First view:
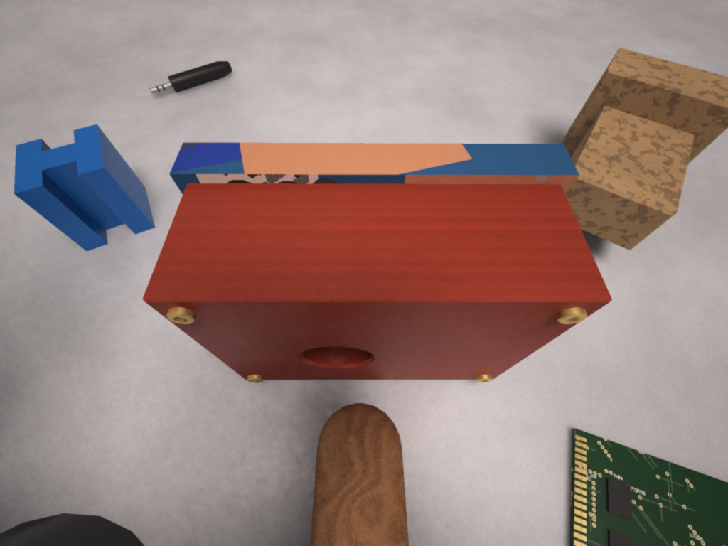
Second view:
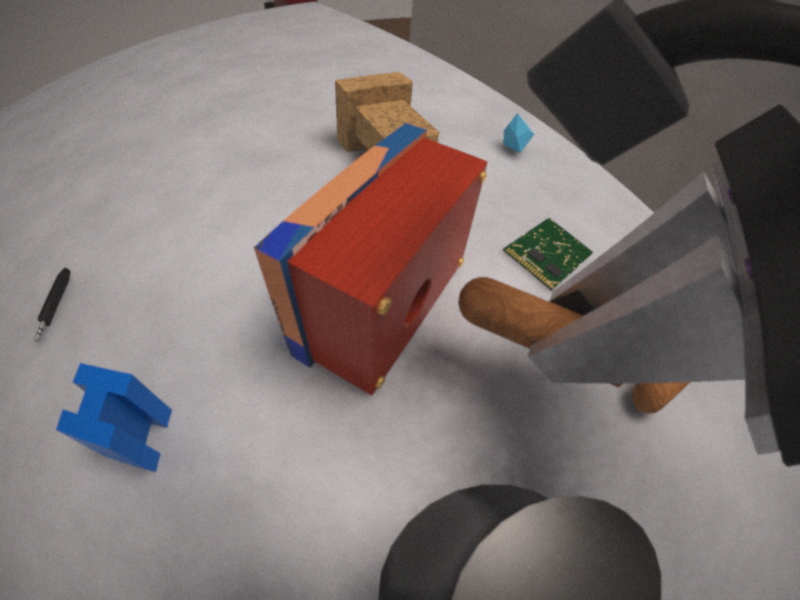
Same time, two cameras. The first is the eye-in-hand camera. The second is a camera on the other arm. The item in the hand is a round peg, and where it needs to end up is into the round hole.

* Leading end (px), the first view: [359, 405]
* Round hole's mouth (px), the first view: [336, 358]
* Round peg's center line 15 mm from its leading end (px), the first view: [359, 475]
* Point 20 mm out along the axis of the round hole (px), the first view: [334, 433]
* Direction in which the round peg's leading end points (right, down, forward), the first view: [0.00, -0.80, 0.61]
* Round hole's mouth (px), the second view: [418, 302]
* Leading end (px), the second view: [460, 292]
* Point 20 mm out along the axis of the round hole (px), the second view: [461, 323]
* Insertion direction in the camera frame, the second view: [-0.86, -0.44, 0.27]
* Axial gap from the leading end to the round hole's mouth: 14.5 mm
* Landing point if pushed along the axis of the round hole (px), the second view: [429, 277]
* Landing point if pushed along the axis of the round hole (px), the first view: [359, 348]
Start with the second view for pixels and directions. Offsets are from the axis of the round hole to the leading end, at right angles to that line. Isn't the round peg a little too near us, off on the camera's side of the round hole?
Yes
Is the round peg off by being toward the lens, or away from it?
Toward the lens, 3.6 mm.
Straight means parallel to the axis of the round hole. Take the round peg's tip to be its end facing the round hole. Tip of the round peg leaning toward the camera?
No
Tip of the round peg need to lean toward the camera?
Yes
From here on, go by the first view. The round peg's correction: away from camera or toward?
Away from the camera.
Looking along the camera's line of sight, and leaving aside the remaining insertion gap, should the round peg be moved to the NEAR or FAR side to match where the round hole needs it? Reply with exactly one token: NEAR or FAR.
FAR
